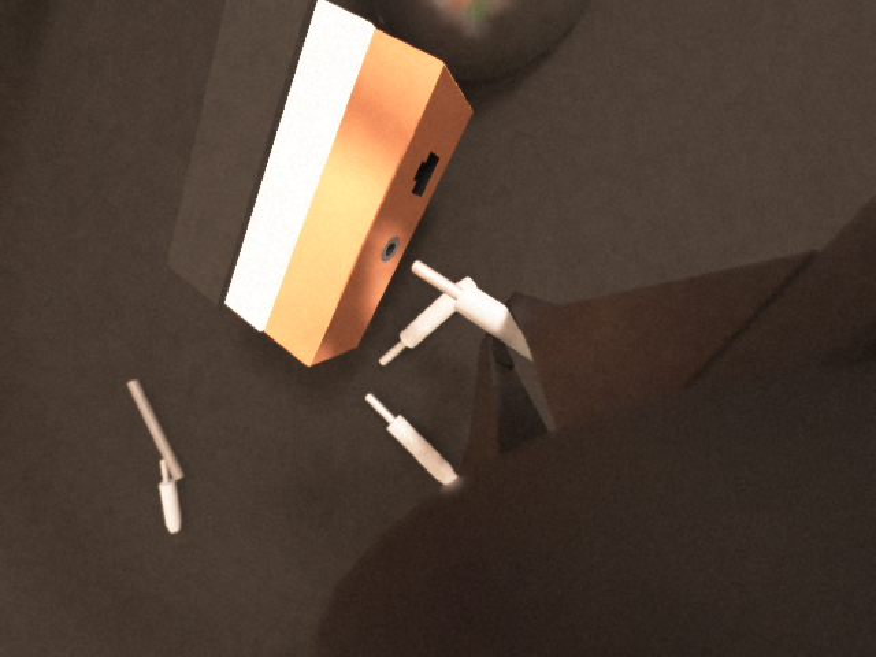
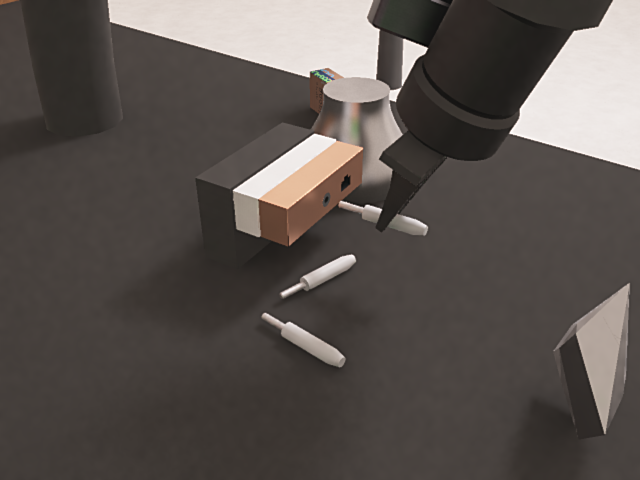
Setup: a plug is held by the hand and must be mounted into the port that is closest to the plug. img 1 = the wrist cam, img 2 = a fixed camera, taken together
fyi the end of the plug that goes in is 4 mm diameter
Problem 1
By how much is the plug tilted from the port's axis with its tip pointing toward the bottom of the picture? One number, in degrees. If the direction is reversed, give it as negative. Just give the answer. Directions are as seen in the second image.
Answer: 0
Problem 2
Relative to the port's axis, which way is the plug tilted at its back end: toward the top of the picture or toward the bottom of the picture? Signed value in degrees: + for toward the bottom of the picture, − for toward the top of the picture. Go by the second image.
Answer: 0
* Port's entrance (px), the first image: (390, 249)
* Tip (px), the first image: (414, 265)
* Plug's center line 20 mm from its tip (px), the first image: (468, 300)
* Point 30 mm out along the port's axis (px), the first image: (469, 301)
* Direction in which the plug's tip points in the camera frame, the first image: [-0.81, -0.56, 0.20]
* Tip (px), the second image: (339, 203)
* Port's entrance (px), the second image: (326, 199)
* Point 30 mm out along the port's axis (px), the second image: (369, 213)
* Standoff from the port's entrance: 9.4 mm
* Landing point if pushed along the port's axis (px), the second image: (326, 199)
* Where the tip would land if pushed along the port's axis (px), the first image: (390, 249)
